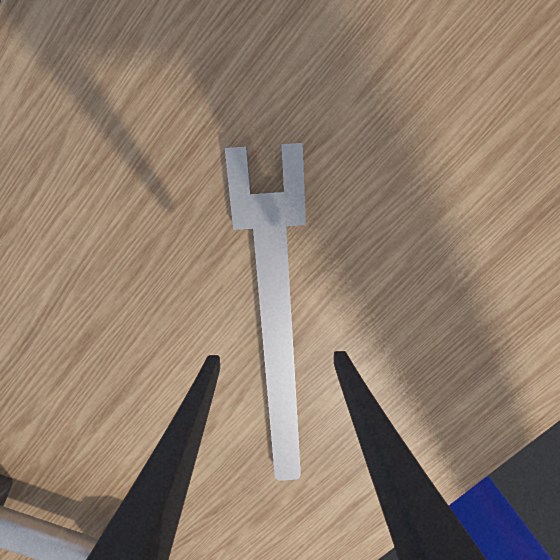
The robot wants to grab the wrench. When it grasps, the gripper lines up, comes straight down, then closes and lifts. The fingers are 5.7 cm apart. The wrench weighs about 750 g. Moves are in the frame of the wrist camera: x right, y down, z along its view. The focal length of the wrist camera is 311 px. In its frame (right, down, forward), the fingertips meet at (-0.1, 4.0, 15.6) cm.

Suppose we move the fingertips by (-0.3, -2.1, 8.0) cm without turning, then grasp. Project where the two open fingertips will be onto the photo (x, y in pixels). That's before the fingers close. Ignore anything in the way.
(236, 305) and (311, 303)

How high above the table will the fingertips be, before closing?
0.7 cm

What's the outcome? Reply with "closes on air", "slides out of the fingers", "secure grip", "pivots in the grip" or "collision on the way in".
secure grip

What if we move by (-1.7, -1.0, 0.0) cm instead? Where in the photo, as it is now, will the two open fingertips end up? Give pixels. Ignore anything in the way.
(185, 342) and (299, 338)

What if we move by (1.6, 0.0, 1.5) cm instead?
(253, 354) and (357, 351)

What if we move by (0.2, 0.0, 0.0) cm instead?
(224, 361) and (337, 357)

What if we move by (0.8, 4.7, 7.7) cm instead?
(251, 397) and (327, 394)
